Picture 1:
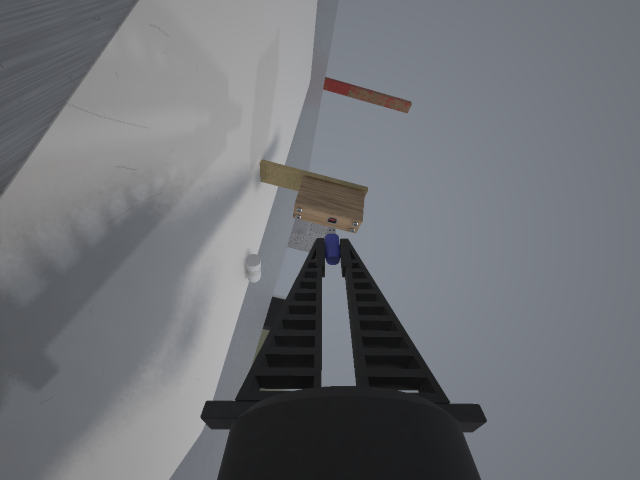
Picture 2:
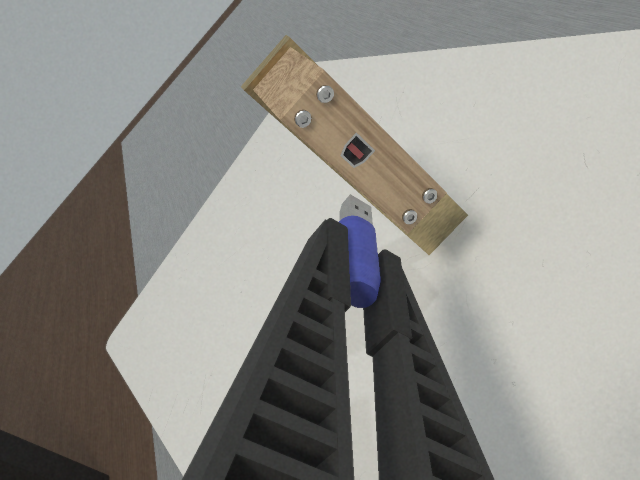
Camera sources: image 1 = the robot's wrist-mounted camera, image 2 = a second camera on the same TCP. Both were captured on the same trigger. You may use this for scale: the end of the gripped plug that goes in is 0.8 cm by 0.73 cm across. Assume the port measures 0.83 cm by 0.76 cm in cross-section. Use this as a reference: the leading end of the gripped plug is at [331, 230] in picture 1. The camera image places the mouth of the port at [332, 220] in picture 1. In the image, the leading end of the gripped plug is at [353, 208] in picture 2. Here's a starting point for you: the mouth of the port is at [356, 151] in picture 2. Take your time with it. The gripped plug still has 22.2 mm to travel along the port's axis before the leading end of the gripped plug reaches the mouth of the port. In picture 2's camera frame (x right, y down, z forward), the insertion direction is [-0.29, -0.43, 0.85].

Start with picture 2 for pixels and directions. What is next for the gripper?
Tilt the gripped plug's tail end 17 degrees right and 10 degrees up in the image, pivoting on its tip. Twist it 12 degrees clockwise, as seen from its tail end. Move the gripped plug 8.7 mm right and 10.1 mm up in the image. Then push it straight in.

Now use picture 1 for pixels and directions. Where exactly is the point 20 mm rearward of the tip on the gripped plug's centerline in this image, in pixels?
[332, 243]

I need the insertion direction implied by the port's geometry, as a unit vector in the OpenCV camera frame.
[0.16, -0.81, 0.57]

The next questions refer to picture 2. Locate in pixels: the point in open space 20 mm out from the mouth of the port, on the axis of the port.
[378, 171]

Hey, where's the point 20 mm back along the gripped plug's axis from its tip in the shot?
[355, 247]

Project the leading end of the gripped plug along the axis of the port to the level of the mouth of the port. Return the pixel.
[331, 182]

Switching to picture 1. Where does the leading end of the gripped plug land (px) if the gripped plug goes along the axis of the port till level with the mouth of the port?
[334, 211]

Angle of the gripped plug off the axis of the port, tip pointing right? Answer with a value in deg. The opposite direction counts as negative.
-7

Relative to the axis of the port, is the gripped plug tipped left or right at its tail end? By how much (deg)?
7 degrees right
